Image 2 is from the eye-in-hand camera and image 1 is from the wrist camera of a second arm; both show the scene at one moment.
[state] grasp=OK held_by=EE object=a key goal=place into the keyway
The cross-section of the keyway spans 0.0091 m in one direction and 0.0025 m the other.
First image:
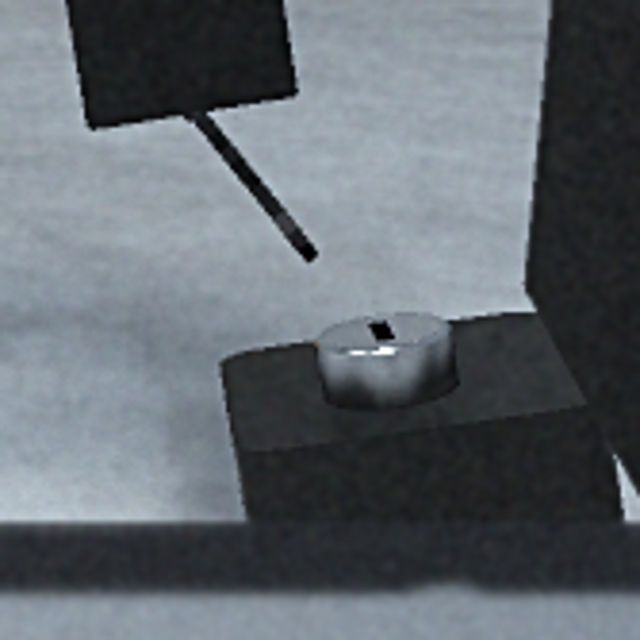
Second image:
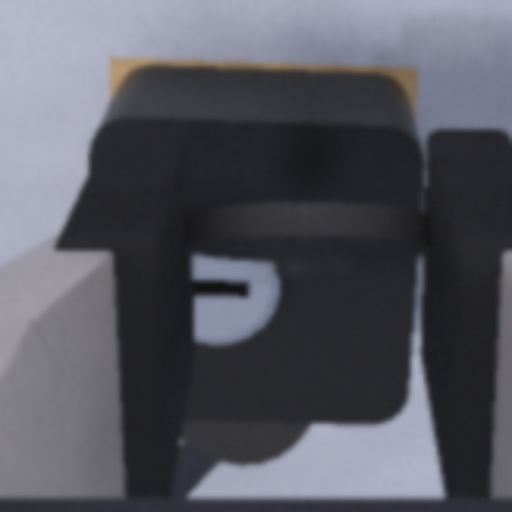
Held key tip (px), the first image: [312, 257]
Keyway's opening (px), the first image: [381, 331]
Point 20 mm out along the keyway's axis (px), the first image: [357, 177]
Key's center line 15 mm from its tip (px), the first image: [242, 169]
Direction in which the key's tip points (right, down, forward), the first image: [0.63, 0.78, 0.03]
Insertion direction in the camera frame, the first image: [0.17, 0.98, 0.06]
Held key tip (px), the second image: [310, 270]
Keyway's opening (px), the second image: [214, 288]
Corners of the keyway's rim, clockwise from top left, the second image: [180, 278], [249, 280], [248, 297], [180, 295]
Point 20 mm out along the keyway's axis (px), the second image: [203, 358]
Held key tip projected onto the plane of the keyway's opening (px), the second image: [310, 246]
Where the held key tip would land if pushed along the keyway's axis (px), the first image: [321, 314]
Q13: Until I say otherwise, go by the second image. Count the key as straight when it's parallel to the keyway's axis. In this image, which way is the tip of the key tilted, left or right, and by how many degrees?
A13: Right, 3 degrees
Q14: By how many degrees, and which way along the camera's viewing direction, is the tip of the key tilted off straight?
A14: 29° away from the camera
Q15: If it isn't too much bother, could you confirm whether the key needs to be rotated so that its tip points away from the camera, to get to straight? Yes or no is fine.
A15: No
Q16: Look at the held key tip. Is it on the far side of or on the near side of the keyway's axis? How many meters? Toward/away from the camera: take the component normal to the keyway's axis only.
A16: Near side, 0.0071 m
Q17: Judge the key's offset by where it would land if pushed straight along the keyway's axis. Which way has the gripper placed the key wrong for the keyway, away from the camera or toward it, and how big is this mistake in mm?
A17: Toward the camera, 7.1 mm.
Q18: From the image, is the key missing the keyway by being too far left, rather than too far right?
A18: No
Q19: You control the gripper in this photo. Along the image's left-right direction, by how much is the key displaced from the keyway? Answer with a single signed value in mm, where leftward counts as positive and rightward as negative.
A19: -12.1 mm
